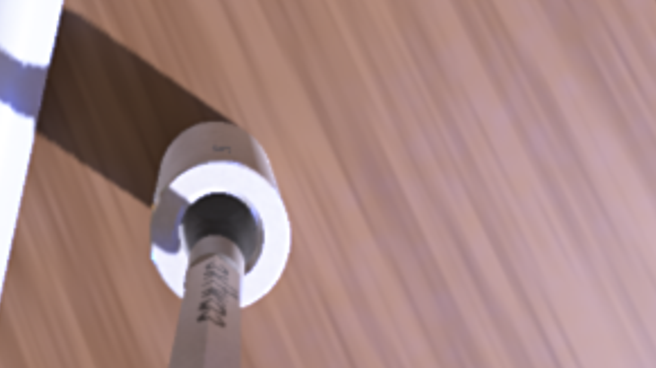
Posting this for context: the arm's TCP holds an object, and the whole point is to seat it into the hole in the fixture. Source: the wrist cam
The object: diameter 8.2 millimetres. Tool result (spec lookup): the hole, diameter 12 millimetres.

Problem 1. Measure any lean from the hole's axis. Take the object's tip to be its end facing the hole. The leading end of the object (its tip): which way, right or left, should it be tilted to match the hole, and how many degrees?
Left, 3°
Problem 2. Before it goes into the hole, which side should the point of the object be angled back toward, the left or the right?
It should be angled back toward the left.
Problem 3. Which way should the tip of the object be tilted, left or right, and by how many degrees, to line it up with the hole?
Left, 3 degrees
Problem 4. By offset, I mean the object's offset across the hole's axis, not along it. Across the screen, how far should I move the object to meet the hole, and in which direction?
0.6 mm to the right
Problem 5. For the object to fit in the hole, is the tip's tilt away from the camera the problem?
Yes
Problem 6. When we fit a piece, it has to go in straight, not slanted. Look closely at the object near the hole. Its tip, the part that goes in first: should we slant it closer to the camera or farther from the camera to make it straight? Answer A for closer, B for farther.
A
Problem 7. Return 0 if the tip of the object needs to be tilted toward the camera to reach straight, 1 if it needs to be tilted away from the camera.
0
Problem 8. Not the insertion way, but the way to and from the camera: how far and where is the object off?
2.6 mm too far from the camera
